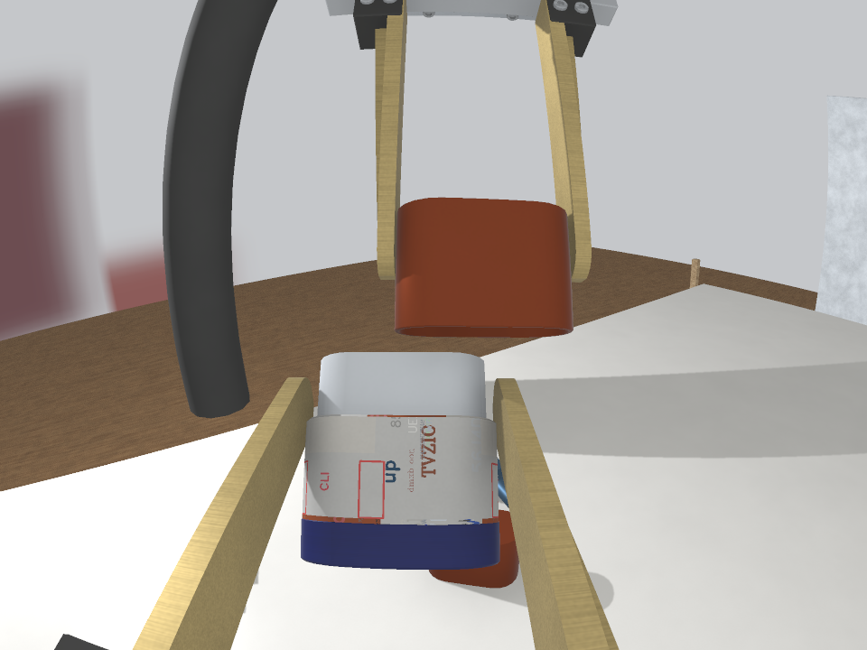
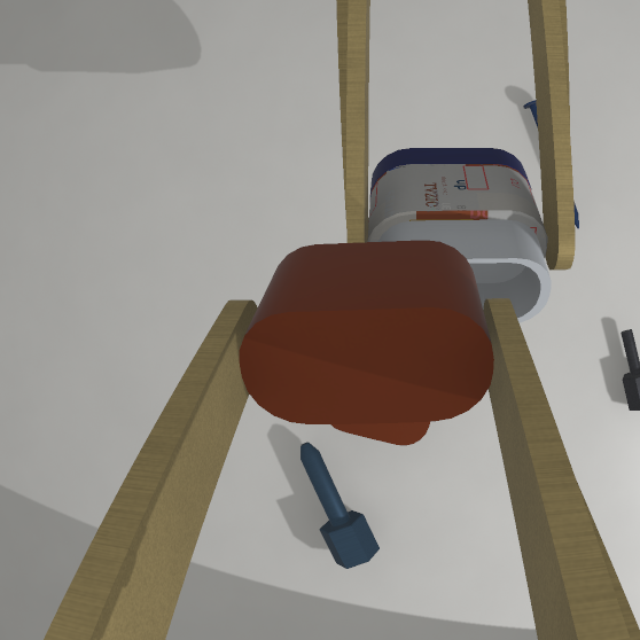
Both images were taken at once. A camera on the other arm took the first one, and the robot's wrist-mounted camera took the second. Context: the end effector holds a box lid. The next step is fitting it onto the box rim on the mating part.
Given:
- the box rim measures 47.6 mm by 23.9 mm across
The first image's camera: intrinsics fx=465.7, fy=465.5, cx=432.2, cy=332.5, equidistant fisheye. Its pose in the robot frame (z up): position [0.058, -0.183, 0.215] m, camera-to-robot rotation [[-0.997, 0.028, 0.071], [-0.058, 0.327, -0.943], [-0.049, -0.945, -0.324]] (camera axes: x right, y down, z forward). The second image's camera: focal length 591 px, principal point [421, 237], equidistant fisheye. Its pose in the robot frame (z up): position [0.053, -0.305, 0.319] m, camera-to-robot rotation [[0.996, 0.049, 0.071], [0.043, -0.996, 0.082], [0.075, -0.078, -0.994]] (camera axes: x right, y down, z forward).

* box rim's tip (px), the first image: [402, 365]
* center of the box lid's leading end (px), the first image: [484, 332]
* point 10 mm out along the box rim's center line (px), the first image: [403, 333]
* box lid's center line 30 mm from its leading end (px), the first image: [483, 231]
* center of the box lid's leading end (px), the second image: [373, 292]
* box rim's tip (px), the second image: [463, 294]
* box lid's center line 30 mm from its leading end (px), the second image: [366, 357]
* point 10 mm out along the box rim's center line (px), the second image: [466, 320]
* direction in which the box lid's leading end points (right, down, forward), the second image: [-0.02, -0.36, 0.93]
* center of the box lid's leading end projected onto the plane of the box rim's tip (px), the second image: [374, 273]
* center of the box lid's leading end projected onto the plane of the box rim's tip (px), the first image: [485, 357]

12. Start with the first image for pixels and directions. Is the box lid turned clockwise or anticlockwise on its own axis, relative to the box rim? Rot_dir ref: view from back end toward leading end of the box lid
anticlockwise

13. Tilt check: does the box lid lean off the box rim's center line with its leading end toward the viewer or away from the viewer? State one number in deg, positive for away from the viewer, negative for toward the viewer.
15

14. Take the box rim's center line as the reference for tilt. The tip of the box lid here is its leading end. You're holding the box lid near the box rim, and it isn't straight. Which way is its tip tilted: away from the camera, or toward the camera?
away

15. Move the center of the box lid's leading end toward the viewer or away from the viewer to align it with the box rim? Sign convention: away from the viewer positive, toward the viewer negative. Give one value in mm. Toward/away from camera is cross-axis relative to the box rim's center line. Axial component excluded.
7.0

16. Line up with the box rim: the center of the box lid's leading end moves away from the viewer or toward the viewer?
away

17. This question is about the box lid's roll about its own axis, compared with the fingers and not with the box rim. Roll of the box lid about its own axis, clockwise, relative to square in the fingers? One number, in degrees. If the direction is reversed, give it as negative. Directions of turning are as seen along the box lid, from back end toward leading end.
-2

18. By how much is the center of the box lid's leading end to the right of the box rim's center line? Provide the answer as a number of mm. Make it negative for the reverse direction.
23.6

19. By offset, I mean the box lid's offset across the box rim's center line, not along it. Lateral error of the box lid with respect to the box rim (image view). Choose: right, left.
Right

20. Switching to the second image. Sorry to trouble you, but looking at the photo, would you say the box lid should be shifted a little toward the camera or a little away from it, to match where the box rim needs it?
away

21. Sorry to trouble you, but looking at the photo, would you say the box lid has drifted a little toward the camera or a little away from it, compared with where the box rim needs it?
toward
